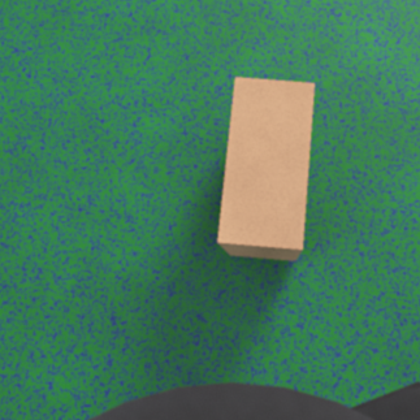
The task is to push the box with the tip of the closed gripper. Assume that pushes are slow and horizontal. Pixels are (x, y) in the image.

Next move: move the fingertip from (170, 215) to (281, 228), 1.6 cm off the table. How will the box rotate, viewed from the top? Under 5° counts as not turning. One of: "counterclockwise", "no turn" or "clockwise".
counterclockwise
